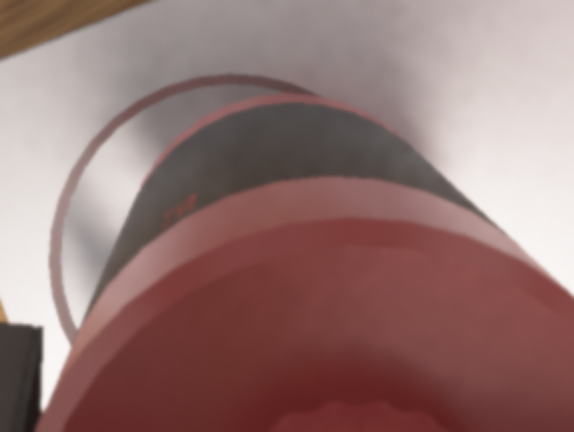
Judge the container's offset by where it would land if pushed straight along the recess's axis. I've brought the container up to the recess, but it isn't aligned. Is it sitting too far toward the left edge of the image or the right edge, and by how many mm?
The right edge, 9.8 mm
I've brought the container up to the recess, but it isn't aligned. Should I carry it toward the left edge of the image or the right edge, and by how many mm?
The left edge, 9.8 mm
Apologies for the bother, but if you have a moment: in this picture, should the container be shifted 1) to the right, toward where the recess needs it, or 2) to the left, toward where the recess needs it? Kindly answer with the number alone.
2
